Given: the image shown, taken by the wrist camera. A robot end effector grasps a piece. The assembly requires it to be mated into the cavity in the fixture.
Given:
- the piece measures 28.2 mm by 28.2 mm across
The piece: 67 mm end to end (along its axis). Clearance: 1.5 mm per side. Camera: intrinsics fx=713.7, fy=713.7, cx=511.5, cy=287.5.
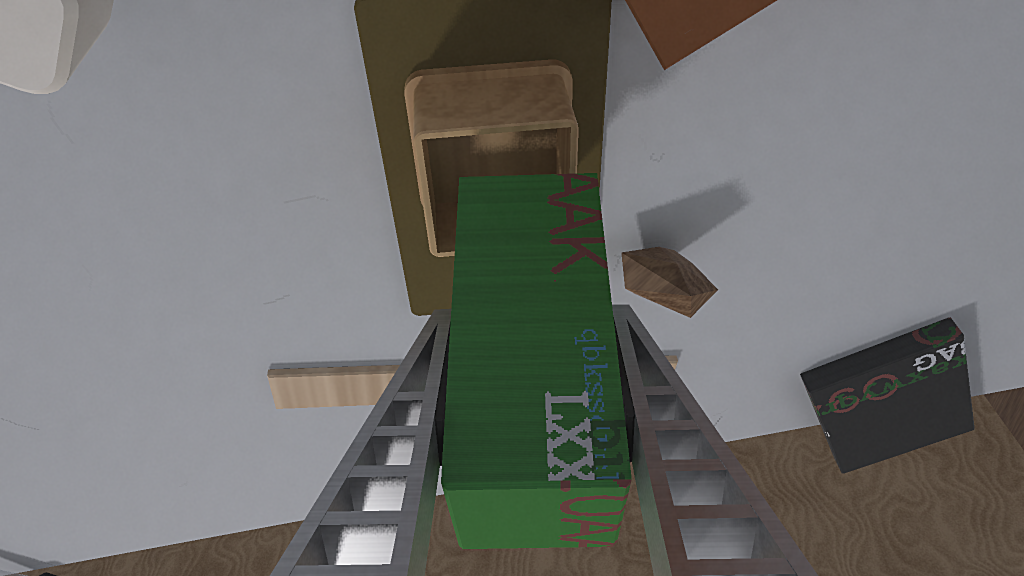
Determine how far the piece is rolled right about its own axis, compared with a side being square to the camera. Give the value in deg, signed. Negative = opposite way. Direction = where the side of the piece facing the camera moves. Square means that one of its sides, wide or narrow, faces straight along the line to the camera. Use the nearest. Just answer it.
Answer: 0
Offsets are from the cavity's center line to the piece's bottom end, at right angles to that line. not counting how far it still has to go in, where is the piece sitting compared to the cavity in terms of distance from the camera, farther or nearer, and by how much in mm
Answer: farther, 4.0 mm
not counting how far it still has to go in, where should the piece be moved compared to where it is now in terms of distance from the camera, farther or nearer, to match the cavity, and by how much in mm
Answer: nearer, 4.0 mm
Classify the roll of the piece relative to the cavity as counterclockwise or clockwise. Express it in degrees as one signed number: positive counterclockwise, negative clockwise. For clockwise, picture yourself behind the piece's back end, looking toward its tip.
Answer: 1
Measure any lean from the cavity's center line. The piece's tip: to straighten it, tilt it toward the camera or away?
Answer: Away, by 7°.
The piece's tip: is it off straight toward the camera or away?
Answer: Toward, by 7°.
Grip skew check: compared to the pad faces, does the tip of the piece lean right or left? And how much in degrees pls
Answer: 0°
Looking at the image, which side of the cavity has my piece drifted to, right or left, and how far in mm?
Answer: Right, 5.5 mm
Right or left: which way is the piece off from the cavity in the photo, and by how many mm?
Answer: Right, 5.5 mm
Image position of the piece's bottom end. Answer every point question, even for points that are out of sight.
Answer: (529, 219)
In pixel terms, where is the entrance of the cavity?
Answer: (499, 193)
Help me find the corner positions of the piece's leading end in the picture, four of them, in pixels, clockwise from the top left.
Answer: (463, 177), (592, 173), (586, 257), (474, 260)
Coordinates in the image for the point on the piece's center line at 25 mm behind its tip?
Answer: (531, 311)
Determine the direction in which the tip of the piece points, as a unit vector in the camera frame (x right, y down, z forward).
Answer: [0.00, -0.79, 0.62]
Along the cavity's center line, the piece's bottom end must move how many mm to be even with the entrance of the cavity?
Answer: 5.7 mm
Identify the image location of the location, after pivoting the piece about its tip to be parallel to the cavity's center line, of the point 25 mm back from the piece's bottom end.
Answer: (544, 299)
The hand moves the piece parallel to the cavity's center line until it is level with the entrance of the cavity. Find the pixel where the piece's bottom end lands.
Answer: (526, 204)
